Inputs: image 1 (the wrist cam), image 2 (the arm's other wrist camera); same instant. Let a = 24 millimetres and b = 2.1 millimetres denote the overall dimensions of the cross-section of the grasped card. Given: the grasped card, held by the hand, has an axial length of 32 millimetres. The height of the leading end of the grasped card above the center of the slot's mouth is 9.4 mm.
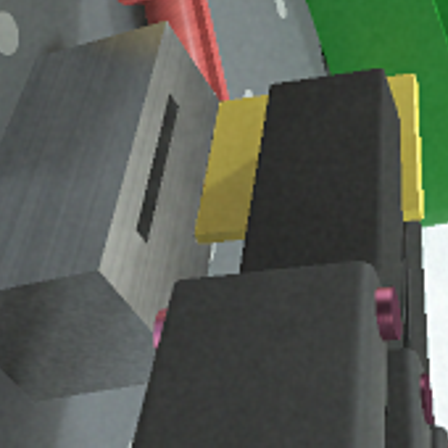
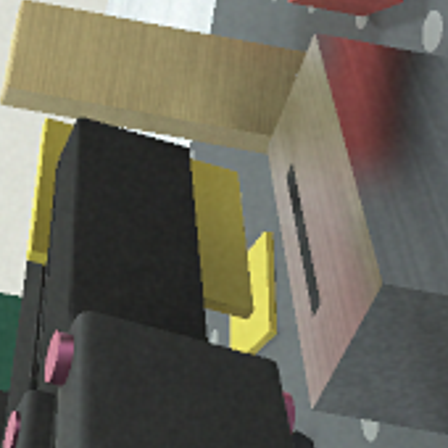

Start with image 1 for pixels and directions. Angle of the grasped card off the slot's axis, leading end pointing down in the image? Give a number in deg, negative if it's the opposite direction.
-5
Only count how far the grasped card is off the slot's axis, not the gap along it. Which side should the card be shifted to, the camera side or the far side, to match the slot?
The far side, 2.1 mm.
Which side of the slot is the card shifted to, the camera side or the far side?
The camera side, 2.1 mm.
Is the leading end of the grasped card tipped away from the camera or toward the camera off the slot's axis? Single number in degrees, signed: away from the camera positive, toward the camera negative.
-5
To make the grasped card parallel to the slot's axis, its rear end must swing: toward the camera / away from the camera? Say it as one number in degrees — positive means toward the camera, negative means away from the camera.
+5
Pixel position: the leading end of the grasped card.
(209, 168)
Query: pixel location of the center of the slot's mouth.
(159, 163)
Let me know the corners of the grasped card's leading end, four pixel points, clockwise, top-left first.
(218, 101), (222, 110), (198, 244), (193, 235)
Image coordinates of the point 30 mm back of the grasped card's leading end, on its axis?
(405, 142)
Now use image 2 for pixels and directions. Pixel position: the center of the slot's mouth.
(302, 234)
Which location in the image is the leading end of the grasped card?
(243, 240)
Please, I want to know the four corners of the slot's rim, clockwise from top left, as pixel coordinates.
(292, 161), (320, 302), (313, 318), (286, 176)
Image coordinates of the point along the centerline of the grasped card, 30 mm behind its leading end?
(49, 186)
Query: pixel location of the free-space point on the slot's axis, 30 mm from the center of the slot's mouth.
(106, 198)
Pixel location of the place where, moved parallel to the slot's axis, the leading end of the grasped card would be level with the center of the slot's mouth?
(305, 252)
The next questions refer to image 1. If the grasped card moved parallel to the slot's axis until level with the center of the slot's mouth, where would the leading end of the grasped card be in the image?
(154, 180)
